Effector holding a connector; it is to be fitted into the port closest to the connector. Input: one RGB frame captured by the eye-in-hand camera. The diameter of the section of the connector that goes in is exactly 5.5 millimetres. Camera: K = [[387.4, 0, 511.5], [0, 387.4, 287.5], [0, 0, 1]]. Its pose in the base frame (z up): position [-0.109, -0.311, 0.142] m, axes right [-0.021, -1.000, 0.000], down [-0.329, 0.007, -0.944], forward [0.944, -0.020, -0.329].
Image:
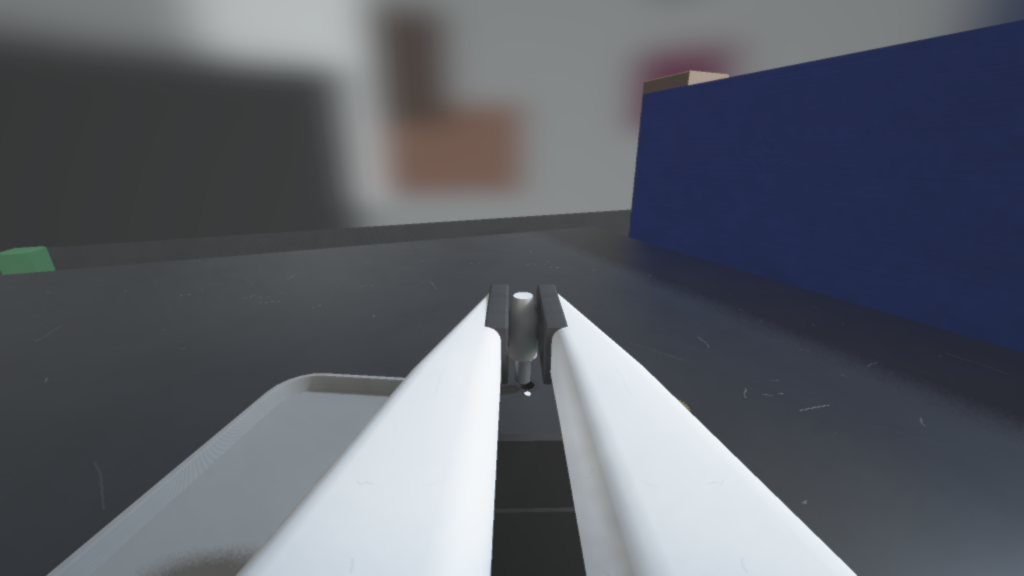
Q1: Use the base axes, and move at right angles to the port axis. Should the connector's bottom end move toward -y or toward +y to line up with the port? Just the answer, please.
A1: -y
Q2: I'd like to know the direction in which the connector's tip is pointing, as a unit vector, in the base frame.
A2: [0.00, 0.00, -1.00]
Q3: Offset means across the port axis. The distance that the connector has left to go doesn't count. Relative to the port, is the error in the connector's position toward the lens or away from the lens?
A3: Toward the lens
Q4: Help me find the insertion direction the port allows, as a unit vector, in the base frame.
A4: [0.00, 0.00, -1.00]
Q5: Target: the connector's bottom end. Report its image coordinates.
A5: [522, 381]
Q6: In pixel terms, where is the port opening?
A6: [526, 385]
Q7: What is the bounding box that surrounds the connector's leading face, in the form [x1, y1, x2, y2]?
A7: [517, 378, 527, 384]
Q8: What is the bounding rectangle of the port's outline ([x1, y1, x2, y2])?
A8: [518, 380, 534, 389]
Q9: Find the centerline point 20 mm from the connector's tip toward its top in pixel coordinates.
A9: [522, 330]
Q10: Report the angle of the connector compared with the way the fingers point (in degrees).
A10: 90.0
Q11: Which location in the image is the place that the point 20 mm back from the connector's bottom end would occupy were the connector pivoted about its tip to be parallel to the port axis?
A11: [522, 330]
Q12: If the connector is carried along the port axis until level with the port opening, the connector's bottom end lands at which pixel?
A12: [522, 387]
